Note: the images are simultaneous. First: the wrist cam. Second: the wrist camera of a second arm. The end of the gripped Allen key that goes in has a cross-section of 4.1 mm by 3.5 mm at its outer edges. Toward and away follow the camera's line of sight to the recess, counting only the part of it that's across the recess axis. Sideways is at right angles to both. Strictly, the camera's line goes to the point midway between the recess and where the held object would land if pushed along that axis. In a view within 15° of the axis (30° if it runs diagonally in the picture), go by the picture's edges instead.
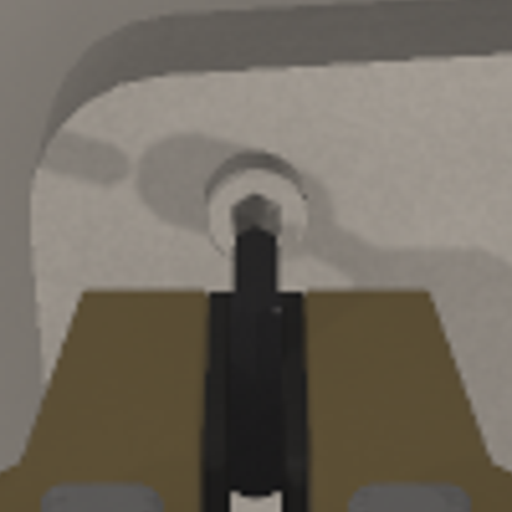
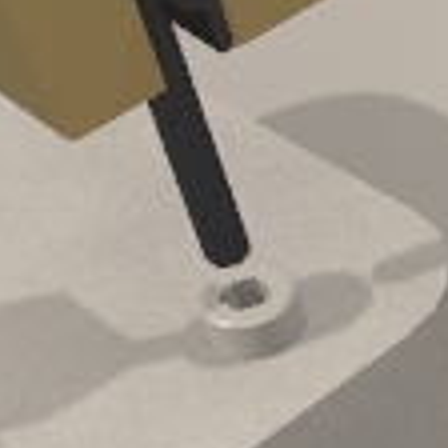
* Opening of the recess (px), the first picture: (255, 219)
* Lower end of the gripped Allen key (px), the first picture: (255, 246)
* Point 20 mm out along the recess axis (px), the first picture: (255, 332)
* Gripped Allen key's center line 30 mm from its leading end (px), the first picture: (255, 435)
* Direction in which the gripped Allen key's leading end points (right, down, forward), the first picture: [0.00, -0.21, 0.98]
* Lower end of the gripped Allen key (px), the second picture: (229, 255)
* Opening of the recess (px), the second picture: (246, 292)
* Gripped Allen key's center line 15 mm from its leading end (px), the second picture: (178, 116)
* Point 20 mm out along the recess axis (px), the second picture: (179, 107)
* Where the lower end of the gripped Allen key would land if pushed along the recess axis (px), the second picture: (241, 289)
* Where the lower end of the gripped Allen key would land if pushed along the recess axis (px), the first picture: (255, 226)
